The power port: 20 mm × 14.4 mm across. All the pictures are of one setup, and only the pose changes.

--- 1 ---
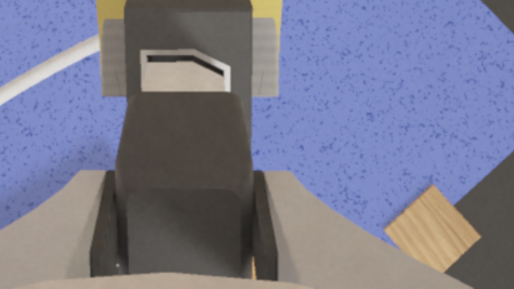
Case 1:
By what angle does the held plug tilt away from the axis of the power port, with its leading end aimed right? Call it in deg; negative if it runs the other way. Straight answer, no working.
0
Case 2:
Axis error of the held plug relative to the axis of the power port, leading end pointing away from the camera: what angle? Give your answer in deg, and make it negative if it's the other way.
0
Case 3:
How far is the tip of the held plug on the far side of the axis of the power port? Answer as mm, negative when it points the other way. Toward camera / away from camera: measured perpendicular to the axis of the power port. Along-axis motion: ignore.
0.0
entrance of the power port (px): (186, 105)

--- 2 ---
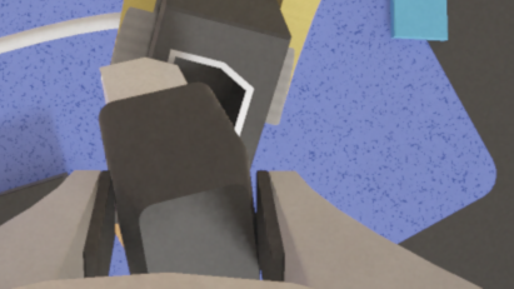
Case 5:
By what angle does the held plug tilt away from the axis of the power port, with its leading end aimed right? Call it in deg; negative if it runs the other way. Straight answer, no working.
-14
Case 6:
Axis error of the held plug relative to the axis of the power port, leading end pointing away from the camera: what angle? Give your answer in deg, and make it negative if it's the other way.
-2
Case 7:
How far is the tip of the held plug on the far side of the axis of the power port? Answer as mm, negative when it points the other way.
-1.9
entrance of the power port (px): (199, 114)

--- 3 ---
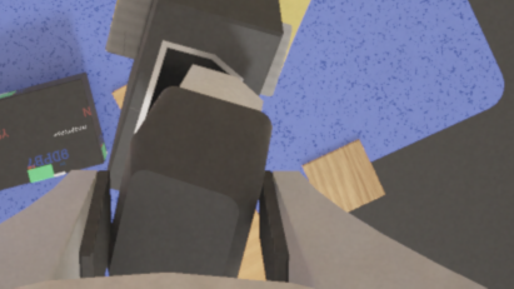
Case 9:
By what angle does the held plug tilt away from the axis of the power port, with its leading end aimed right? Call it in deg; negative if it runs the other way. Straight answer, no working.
8
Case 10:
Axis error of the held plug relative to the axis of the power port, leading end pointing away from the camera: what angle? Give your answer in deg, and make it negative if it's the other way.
14
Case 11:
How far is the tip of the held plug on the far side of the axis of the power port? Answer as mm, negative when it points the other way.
0.8
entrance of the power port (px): (189, 99)

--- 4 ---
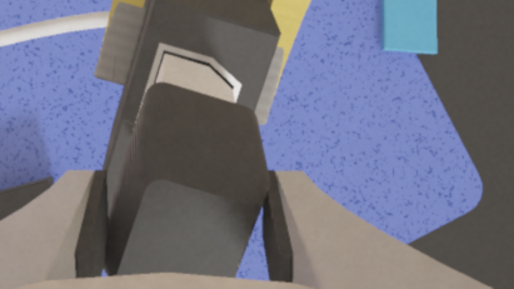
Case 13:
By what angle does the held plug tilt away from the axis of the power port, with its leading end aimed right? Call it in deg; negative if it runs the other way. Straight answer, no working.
0
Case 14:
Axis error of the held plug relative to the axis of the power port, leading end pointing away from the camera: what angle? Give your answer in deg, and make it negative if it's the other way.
-1
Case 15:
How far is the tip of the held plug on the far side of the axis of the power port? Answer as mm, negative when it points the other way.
0.1
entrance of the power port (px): (186, 109)

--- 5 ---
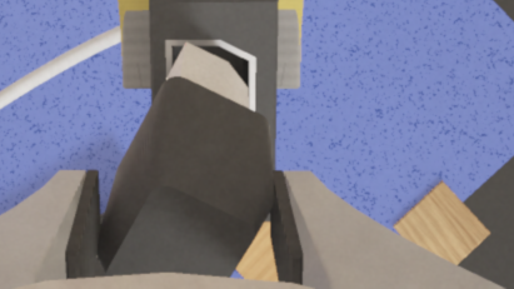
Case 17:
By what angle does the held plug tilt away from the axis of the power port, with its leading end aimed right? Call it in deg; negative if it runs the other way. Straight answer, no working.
4
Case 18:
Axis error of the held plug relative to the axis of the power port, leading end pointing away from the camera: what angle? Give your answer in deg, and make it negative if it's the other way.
-4
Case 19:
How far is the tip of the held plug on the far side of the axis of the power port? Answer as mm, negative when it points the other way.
-0.5
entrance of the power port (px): (210, 95)

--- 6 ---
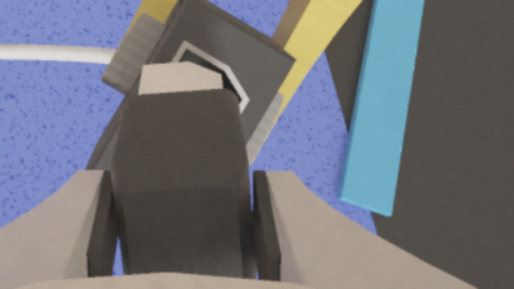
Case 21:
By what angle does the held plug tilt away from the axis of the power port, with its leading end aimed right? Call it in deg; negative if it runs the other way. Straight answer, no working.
1
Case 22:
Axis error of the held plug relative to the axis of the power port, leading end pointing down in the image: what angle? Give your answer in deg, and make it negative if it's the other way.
-13
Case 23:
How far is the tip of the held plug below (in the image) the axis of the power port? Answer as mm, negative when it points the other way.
-1.3
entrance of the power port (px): (192, 111)

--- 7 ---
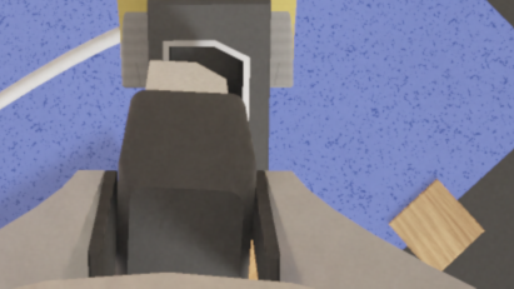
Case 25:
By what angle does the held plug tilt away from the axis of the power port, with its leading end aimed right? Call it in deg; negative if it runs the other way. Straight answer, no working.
0
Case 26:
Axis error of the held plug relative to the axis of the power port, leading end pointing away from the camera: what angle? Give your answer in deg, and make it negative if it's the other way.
0
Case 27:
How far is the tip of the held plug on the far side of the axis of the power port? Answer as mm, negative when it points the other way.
-0.3
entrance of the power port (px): (206, 94)

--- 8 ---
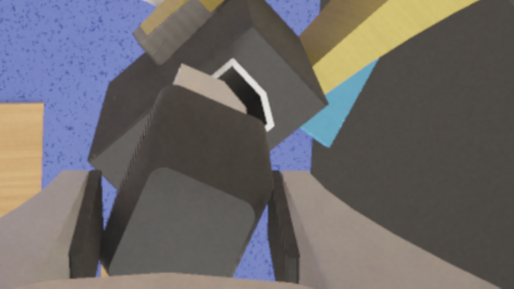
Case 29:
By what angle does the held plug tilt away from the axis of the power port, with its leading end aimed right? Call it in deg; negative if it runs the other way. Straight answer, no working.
3
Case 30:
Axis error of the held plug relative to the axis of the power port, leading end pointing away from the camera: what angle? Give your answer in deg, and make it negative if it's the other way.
5
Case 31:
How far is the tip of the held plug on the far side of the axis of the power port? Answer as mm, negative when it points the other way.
-5.8
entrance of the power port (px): (218, 120)
